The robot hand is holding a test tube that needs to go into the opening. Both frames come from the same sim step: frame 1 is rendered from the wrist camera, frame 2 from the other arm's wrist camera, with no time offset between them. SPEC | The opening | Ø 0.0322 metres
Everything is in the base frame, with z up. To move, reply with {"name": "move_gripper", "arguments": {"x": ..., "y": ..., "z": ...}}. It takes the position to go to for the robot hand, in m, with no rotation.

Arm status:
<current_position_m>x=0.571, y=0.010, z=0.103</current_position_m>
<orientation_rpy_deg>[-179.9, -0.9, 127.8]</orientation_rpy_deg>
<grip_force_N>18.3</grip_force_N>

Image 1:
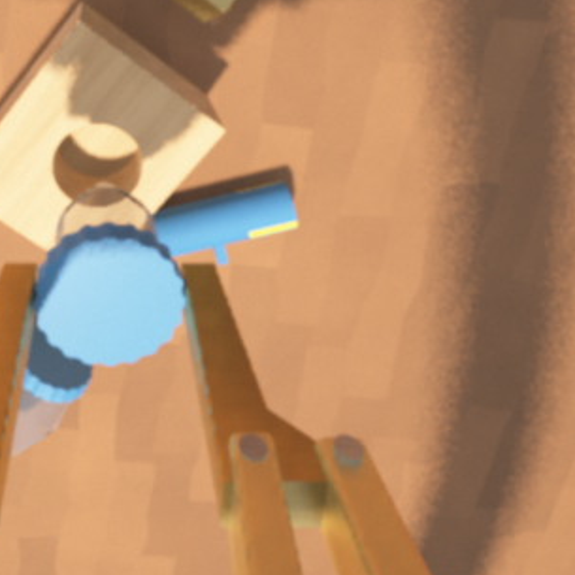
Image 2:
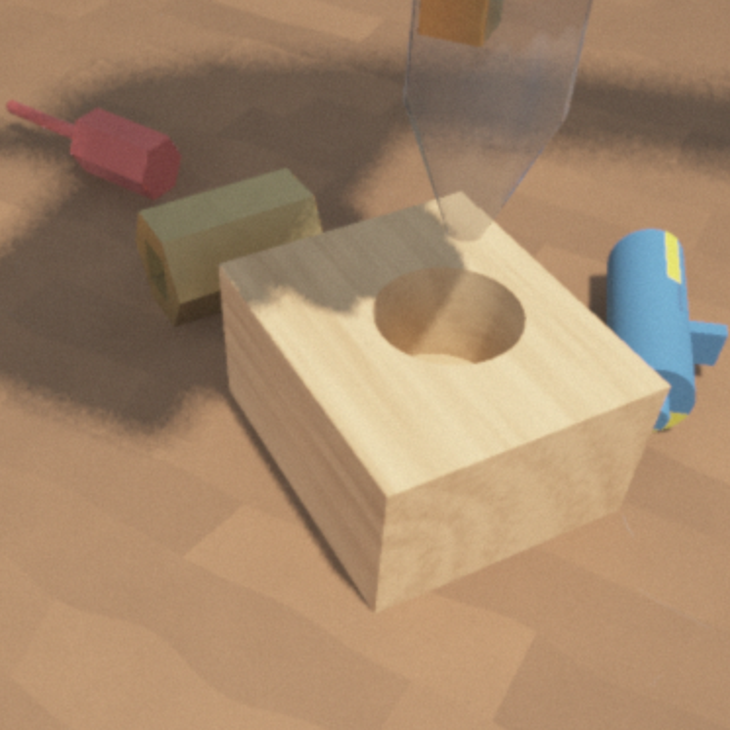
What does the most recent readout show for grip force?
18.3 N
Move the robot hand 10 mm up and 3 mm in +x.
{"name": "move_gripper", "arguments": {"x": 0.574, "y": 0.010, "z": 0.113}}
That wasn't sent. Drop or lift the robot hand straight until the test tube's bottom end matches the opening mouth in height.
{"name": "move_gripper", "arguments": {"x": 0.571, "y": 0.010, "z": 0.084}}
